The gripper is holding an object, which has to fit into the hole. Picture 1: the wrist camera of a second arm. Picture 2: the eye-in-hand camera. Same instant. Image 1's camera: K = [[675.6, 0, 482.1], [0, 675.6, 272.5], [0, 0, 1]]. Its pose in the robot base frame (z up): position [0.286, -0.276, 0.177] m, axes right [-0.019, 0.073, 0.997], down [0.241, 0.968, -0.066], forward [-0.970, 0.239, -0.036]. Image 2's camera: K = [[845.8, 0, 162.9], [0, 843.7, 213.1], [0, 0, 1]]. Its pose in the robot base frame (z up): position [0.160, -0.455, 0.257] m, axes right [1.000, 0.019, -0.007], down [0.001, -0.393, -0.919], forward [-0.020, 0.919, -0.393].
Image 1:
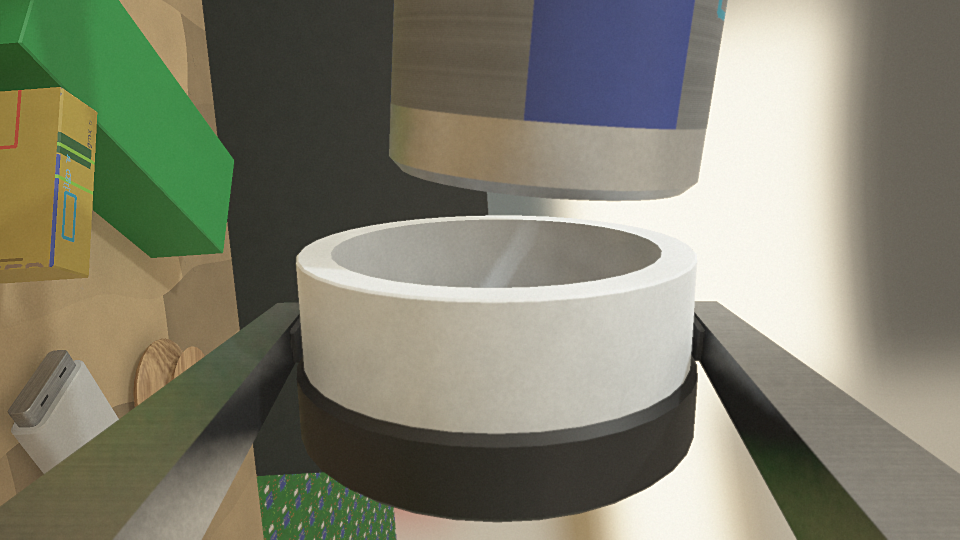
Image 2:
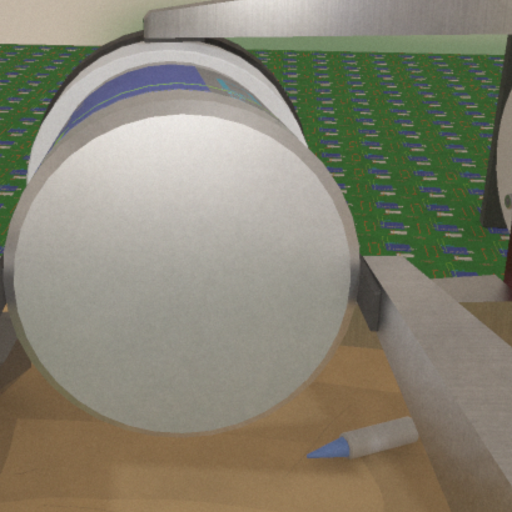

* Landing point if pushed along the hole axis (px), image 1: (539, 245)
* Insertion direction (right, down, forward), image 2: [0.02, -0.33, 0.94]
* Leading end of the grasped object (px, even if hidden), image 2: (170, 178)
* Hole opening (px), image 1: (495, 245)
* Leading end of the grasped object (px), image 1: (540, 174)
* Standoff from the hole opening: 13.8 mm
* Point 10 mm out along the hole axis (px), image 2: (169, 206)
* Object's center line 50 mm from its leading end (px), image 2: (177, 236)
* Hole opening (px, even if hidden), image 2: (169, 194)
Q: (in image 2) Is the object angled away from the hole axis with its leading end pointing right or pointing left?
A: Left
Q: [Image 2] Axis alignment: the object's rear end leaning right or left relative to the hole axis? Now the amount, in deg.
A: Right, 2°
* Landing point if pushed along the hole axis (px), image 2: (170, 162)
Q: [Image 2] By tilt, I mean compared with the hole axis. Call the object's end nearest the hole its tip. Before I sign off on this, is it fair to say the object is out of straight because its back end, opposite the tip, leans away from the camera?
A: No
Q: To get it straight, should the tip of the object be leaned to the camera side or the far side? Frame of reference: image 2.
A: Lean it 5° to the camera side.
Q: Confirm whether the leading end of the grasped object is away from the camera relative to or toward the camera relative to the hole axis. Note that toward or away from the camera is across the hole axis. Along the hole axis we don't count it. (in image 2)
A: Toward
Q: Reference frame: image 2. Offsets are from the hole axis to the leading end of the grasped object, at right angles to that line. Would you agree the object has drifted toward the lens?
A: Yes
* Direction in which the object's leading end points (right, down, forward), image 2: [-0.02, -0.26, 0.97]
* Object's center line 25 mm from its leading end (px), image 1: (553, 35)
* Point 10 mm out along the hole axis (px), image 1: (495, 194)
